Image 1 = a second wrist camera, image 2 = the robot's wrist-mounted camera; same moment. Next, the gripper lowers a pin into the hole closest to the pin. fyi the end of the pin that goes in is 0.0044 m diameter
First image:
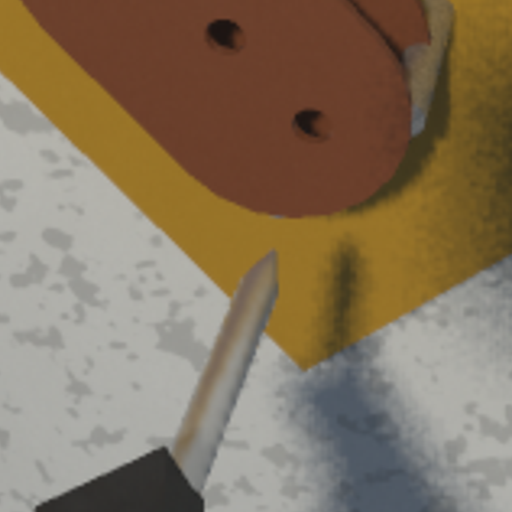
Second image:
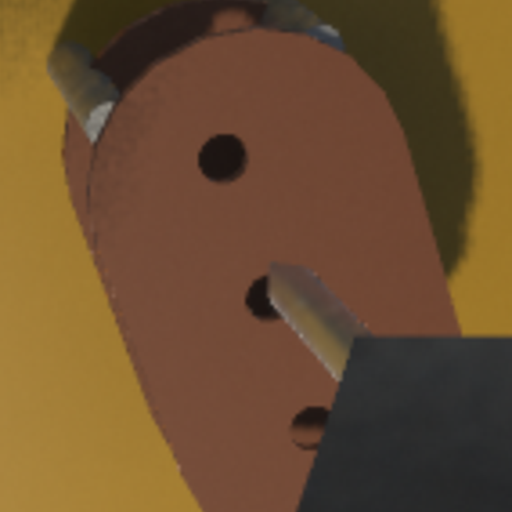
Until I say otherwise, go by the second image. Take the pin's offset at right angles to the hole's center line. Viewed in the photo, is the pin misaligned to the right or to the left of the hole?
Left
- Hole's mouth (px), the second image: [223, 158]
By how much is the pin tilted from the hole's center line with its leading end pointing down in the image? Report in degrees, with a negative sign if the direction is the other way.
0
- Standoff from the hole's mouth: 27.8 mm
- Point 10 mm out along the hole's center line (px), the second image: [247, 187]
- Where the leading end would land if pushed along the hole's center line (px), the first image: [323, 112]
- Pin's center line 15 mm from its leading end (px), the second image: [325, 324]
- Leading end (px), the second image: [271, 265]
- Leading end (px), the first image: [273, 251]
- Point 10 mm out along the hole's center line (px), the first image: [295, 173]
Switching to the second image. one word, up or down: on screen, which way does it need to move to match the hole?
up
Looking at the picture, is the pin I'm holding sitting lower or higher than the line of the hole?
lower
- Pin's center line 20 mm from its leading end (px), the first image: [224, 374]
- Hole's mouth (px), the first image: [312, 126]
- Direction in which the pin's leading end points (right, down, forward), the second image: [-0.36, -0.33, 0.87]
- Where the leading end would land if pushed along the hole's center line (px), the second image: [201, 175]
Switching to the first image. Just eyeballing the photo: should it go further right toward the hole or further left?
It should go further left.
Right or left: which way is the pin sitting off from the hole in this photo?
right
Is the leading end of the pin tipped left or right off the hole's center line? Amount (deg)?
2° right
